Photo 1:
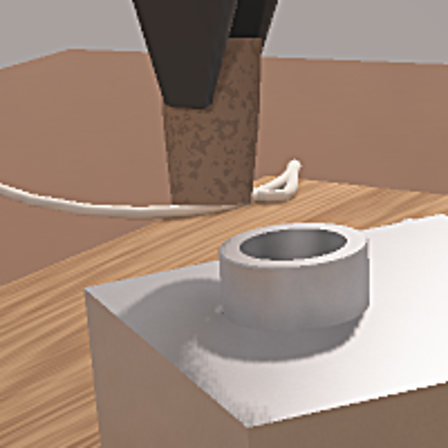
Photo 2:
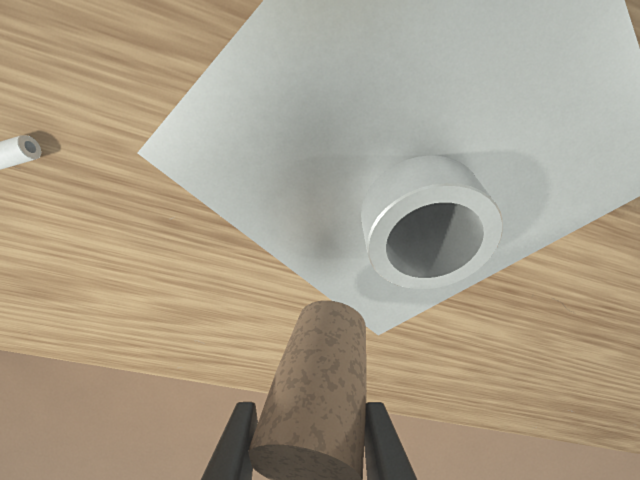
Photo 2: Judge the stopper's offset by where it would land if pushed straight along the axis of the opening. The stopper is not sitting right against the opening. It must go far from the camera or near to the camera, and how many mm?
Near to the camera, by 19 mm.
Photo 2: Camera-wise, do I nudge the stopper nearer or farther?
nearer
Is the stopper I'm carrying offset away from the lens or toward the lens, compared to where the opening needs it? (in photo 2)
It's offset away from the lens.
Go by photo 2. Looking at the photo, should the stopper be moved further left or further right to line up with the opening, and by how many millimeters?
Further right, 28 mm
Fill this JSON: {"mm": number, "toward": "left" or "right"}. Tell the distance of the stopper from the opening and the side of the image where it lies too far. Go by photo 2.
{"mm": 28, "toward": "left"}
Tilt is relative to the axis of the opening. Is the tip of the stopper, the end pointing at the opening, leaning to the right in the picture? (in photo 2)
Yes
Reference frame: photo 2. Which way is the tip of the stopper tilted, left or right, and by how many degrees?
Right, 11 degrees
